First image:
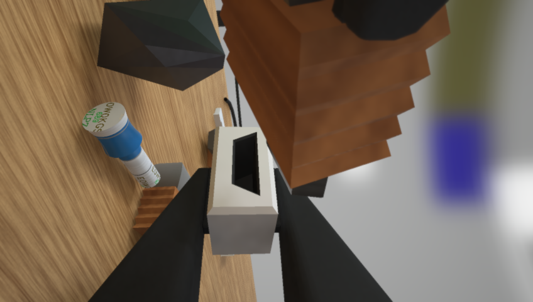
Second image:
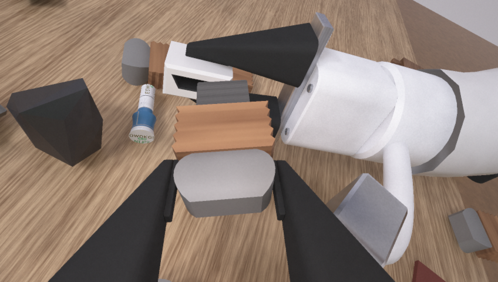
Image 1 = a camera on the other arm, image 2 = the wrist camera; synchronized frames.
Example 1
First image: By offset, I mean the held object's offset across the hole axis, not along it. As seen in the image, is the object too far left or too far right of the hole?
Too far right
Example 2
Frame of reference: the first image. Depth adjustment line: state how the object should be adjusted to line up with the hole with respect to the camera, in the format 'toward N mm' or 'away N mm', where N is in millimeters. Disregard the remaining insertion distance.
away 10.9 mm
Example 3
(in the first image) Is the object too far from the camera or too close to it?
Too close to the camera, by 10.9 mm.
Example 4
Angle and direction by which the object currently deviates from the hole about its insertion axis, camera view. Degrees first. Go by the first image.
16° counterclockwise
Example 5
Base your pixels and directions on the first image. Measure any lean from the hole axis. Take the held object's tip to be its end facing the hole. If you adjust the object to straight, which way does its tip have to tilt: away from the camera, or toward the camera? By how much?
Toward the camera, 4 degrees
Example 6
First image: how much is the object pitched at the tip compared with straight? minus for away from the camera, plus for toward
-4°
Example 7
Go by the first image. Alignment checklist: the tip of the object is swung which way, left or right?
right
